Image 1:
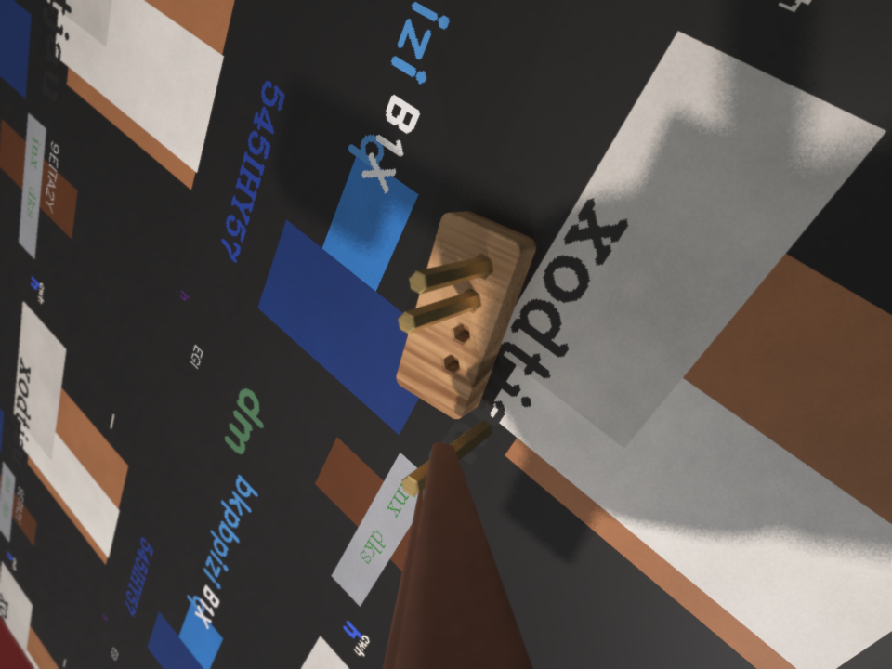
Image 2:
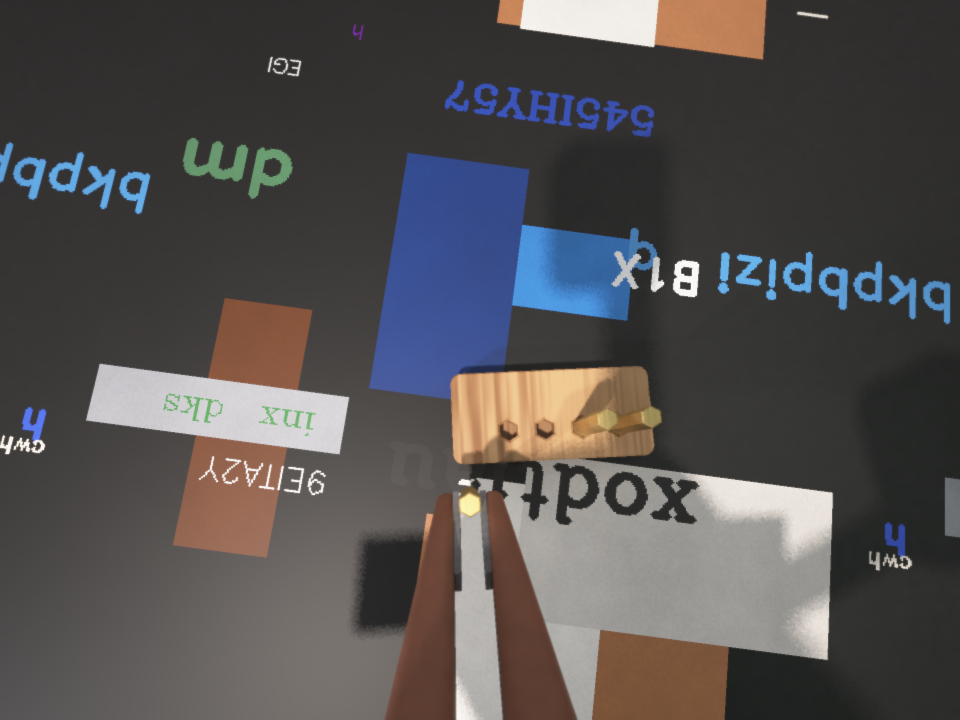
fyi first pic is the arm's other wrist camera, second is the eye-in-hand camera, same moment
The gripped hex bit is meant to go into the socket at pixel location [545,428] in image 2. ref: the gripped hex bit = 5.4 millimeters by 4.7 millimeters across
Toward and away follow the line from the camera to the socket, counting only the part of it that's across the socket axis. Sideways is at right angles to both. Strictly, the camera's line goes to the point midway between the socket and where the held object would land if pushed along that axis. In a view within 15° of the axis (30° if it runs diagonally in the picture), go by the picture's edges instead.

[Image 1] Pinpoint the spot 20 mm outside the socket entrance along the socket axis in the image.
(421, 349)

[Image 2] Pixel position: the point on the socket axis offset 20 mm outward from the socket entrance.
(556, 424)

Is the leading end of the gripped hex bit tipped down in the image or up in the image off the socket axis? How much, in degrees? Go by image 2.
0 degrees

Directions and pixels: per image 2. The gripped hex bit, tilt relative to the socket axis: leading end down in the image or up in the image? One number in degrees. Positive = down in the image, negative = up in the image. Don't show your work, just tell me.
0

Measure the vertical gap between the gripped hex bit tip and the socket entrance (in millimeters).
1

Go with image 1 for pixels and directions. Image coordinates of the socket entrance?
(460, 333)

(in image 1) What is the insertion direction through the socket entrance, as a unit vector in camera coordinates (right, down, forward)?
[0.52, -0.22, 0.82]

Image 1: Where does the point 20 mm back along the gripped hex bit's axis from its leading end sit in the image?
(449, 456)

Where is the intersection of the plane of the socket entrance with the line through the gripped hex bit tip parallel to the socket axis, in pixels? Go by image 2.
(469, 495)

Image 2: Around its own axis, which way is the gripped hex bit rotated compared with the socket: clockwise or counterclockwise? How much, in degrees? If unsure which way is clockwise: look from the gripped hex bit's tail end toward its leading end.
0 degrees

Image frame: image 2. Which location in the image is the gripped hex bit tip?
(469, 495)

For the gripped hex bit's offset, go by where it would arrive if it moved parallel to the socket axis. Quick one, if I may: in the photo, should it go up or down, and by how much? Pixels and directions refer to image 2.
Up, 19 mm

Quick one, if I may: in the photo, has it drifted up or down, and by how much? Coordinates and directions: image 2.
Down, 19 mm

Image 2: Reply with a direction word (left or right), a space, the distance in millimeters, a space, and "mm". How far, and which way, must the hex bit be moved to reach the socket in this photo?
right 22 mm

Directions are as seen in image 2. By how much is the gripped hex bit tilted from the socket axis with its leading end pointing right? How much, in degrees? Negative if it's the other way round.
1

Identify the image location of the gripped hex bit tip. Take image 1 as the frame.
(485, 428)

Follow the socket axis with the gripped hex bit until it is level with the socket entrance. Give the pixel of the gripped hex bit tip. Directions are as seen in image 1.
(487, 426)

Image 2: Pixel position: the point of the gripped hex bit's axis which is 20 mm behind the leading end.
(469, 499)
